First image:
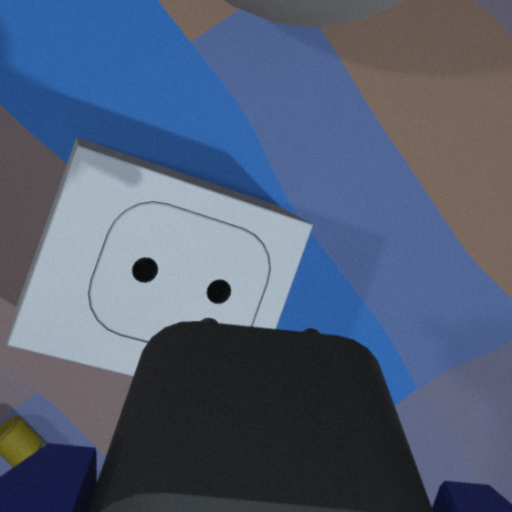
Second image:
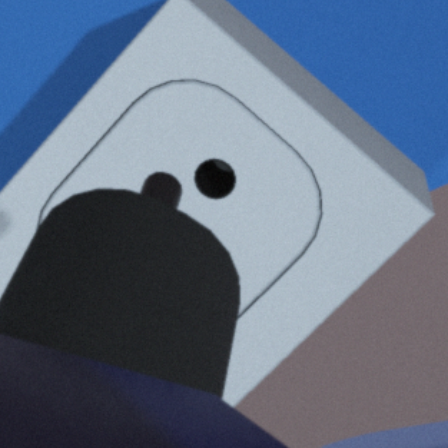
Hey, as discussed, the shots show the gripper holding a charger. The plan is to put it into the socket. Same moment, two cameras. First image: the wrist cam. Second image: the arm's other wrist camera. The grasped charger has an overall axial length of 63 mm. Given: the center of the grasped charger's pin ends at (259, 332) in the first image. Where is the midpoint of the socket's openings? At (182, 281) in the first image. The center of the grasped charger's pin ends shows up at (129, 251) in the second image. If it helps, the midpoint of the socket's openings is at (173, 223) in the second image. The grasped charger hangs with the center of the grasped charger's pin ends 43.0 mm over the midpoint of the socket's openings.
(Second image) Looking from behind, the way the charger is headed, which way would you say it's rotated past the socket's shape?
Counterclockwise.
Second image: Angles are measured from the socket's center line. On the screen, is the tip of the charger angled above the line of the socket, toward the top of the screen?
Yes
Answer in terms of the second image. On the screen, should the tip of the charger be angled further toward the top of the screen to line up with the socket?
No
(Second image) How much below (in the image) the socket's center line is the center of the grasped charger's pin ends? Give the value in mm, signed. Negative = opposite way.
-7.7
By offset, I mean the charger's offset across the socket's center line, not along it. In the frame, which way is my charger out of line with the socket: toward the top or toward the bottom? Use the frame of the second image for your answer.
top
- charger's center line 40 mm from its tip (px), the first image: (261, 462)
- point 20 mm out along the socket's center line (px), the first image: (196, 305)
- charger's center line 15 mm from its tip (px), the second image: (100, 327)
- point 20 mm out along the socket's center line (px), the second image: (149, 259)
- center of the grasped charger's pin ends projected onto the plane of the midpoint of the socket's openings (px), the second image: (185, 174)
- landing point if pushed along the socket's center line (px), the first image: (214, 275)
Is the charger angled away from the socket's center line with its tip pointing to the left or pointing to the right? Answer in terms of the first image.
right
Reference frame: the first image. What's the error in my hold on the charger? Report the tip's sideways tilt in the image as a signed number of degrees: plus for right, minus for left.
14°
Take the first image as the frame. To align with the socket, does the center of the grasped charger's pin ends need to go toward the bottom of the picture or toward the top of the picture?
down
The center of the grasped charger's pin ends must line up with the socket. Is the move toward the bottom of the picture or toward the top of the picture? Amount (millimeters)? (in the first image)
down, 0.9 mm
